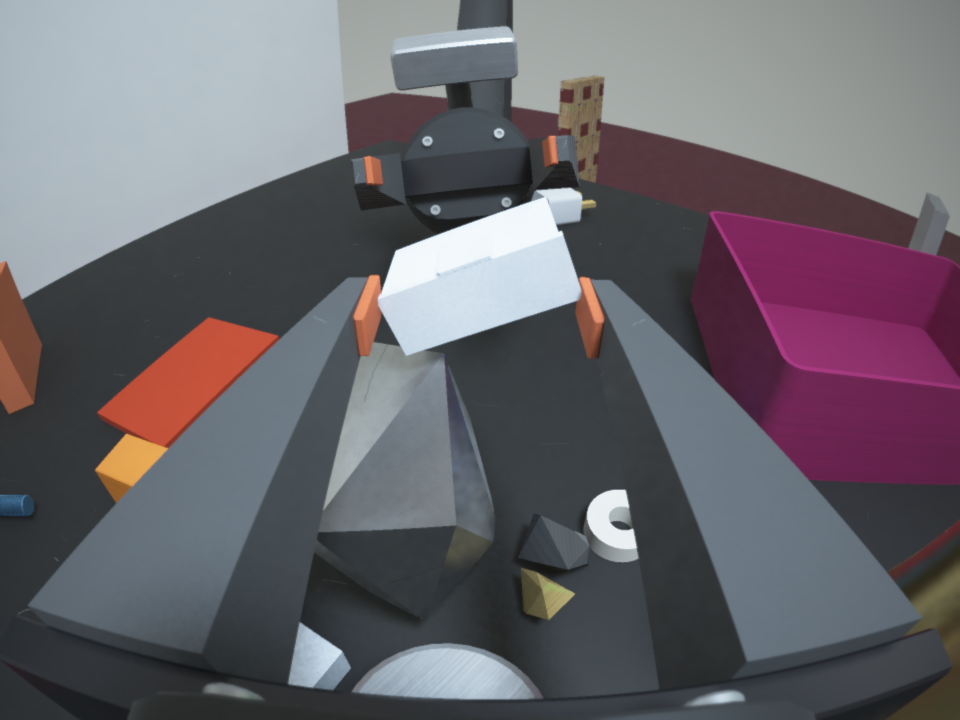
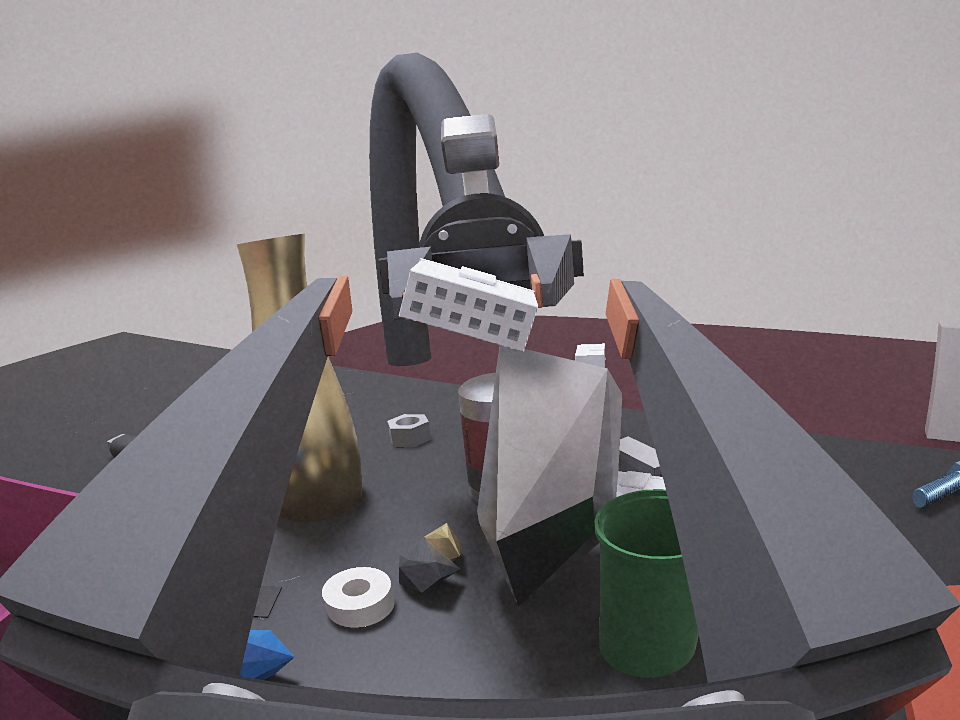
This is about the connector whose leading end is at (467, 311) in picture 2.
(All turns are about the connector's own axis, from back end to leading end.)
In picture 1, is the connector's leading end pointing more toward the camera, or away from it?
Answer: away

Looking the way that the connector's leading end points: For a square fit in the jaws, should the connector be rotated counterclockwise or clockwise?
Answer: clockwise

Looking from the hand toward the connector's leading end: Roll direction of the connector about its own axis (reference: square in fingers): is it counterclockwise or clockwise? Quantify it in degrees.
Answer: 22° counterclockwise

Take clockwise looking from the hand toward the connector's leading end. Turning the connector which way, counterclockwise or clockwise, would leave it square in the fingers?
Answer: clockwise
